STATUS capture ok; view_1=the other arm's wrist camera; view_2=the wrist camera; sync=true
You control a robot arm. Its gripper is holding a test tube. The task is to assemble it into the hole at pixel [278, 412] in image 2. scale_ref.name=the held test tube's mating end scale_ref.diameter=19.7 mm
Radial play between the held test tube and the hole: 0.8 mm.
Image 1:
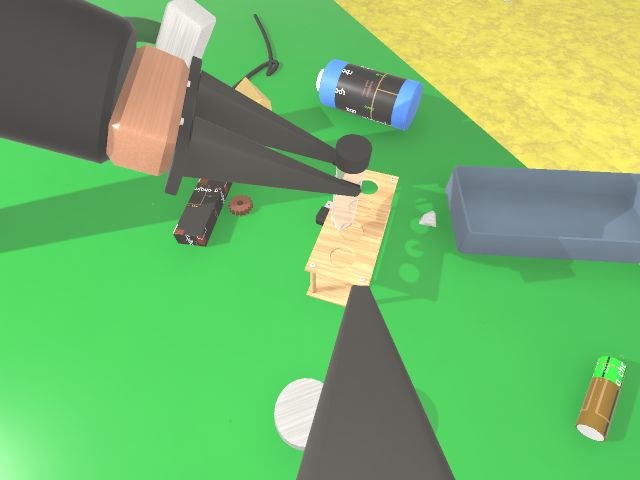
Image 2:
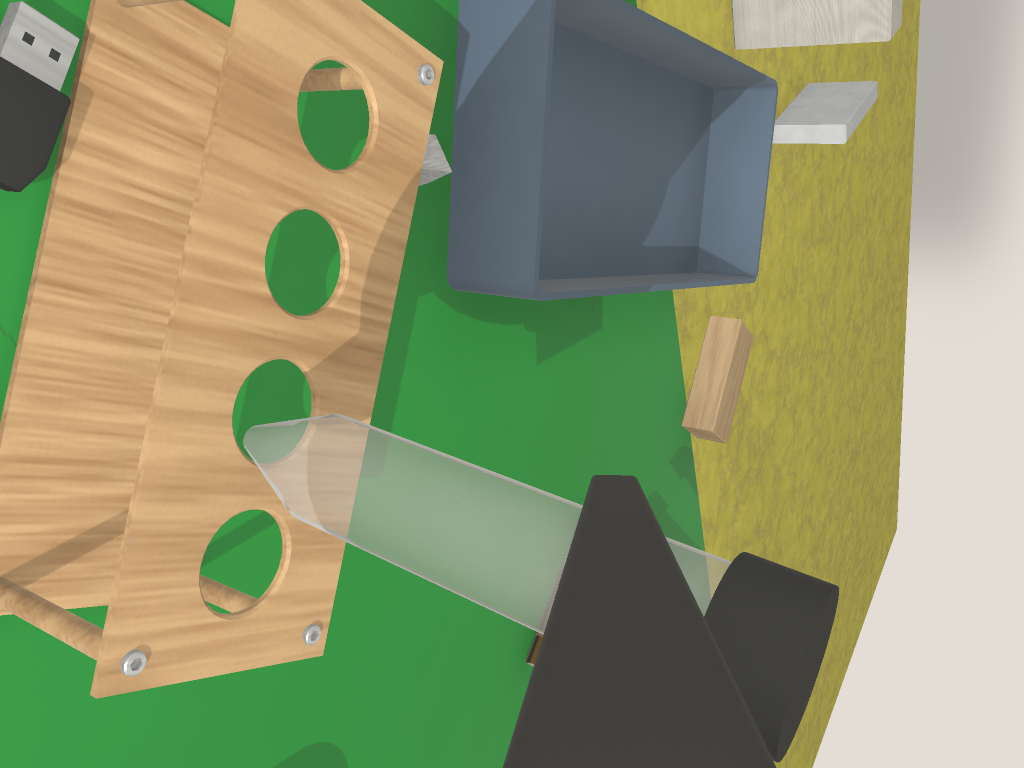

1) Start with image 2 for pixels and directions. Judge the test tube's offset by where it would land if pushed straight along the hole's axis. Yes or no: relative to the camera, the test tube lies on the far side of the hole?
No
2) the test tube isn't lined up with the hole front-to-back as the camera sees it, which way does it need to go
back, away from the camera
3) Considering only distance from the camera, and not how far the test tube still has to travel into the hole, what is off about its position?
It is too close to the camera
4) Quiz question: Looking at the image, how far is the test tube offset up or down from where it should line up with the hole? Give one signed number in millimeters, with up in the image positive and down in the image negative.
-5.9 mm
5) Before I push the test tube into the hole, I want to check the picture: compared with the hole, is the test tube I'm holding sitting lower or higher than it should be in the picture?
lower
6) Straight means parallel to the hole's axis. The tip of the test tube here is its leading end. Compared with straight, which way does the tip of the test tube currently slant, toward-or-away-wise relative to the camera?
Toward the camera
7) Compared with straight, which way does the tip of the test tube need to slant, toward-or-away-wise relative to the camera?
Away from the camera
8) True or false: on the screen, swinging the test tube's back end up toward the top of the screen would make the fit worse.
False
